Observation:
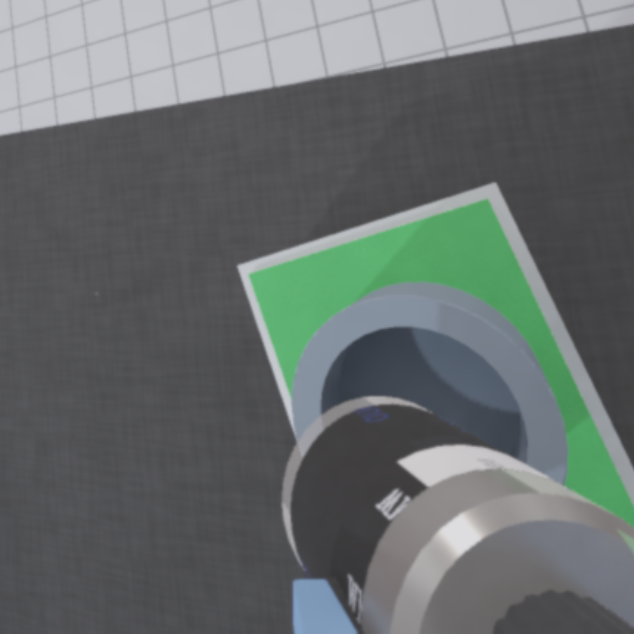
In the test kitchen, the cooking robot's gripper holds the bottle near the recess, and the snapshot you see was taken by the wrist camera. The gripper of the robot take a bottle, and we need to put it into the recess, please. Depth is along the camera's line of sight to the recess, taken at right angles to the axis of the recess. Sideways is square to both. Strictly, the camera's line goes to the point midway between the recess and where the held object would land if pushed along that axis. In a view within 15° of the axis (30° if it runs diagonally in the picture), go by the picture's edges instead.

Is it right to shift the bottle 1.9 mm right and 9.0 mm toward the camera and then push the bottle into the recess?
No. Swing the bottle's back end 27° left and 11° away from the camera, pivoting on its leading end. Then make that move, and guide it straight in.
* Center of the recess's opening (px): (416, 423)
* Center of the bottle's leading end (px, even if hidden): (379, 499)
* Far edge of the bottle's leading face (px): (357, 593)
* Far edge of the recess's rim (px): (388, 511)
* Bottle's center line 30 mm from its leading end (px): (471, 590)
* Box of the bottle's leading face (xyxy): [290, 405, 469, 598]
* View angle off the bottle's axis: 28°
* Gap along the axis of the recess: 23.3 mm
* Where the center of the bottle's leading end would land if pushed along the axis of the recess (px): (393, 459)
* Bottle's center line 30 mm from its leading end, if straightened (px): (352, 577)
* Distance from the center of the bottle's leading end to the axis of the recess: 9.2 mm
